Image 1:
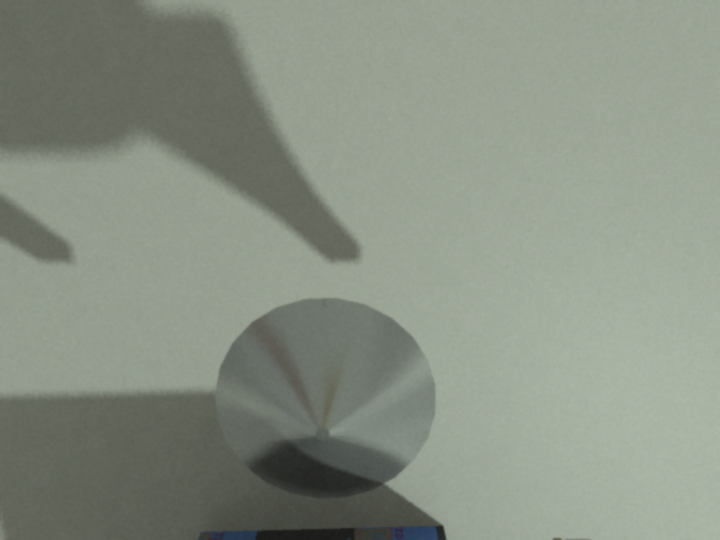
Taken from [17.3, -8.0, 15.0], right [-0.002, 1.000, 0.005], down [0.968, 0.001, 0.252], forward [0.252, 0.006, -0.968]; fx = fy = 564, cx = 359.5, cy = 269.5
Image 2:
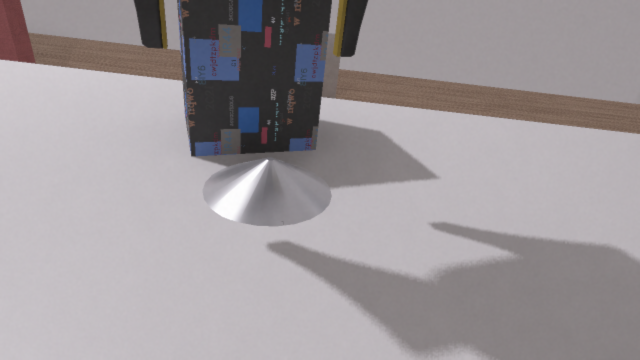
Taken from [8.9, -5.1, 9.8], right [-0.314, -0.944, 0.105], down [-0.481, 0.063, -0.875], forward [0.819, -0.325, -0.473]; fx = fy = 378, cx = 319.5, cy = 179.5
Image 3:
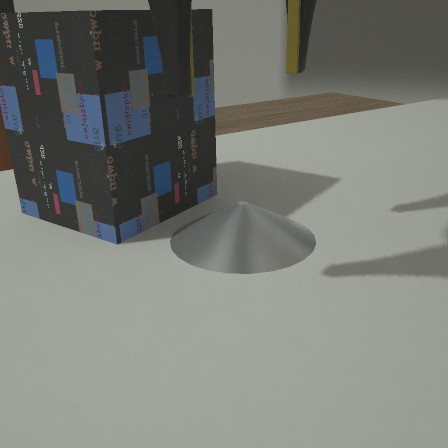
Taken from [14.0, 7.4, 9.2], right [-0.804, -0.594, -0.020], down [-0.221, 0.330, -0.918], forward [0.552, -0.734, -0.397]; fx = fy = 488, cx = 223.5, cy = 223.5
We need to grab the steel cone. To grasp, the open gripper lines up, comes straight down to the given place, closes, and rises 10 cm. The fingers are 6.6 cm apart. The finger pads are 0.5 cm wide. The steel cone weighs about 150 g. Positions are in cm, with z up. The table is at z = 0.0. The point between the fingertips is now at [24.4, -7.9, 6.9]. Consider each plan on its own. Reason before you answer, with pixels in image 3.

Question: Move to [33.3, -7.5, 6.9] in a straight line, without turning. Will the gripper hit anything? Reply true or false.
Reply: Path of the gripper's tip: [246, 83] to [80, 72]
Height above the table: 6.9 cm to 6.9 cm
After 4.8 cm, a finger hits the box at [192, 9].
Answer: true

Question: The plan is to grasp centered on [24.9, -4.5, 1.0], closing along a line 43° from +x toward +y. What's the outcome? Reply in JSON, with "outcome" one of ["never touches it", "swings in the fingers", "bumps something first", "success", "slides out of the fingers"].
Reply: Open fingertips: [91, 264] and [270, 251]
Their height above the table: 1.0 cm
Way in: clear.
Between the pads: nothing. They close 1.0 cm short of it.
Answer: {"outcome": "never touches it"}
